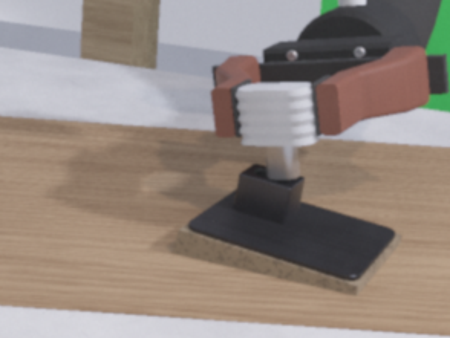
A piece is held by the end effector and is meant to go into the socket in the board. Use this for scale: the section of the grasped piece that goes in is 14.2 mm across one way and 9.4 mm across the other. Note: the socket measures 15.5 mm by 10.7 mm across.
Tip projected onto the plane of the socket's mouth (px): (283, 181)
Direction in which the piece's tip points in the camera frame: [0.12, 0.98, 0.18]
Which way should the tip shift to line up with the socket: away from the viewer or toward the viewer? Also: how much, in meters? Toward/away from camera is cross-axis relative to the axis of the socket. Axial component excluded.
0.0050 m away
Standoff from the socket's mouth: 0.0021 m
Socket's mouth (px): (272, 175)
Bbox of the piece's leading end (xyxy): [268, 173, 299, 179]
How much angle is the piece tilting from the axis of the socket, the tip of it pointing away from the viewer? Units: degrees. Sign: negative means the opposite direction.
-4
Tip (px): (283, 176)
